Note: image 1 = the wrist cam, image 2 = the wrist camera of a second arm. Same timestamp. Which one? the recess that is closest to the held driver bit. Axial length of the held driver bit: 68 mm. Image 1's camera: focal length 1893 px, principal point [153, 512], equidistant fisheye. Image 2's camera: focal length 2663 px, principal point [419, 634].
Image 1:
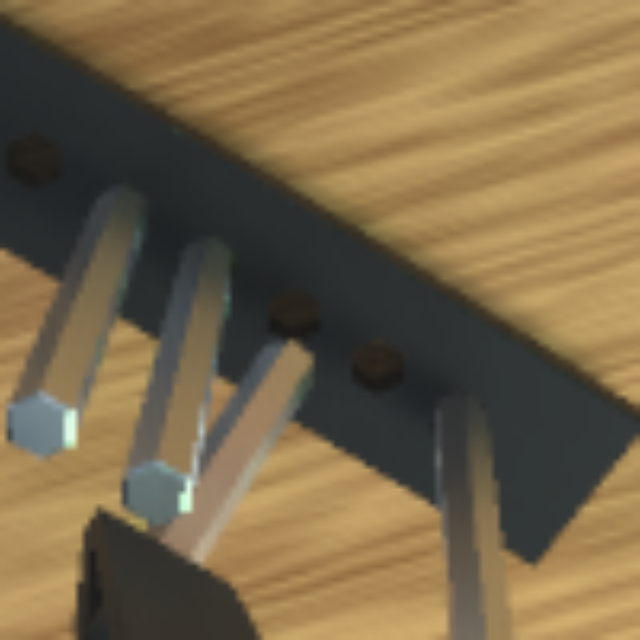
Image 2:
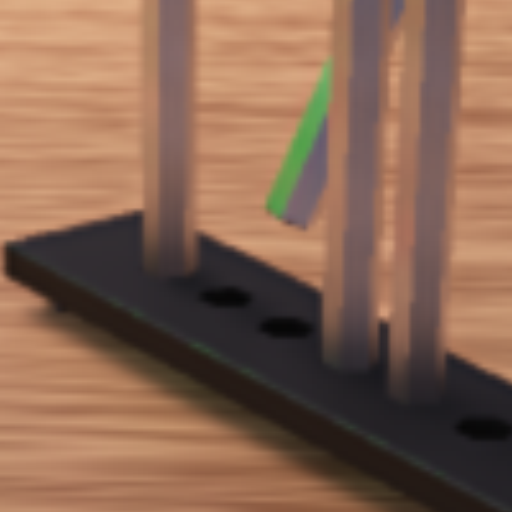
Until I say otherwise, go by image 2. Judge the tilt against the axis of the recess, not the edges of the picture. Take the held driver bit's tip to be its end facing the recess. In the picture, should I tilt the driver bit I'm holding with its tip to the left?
No

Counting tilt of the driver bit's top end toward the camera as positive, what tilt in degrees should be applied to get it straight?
7°

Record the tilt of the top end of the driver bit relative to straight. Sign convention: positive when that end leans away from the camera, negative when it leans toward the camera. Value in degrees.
7°

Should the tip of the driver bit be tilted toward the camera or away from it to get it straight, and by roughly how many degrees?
Away from the camera, 7°
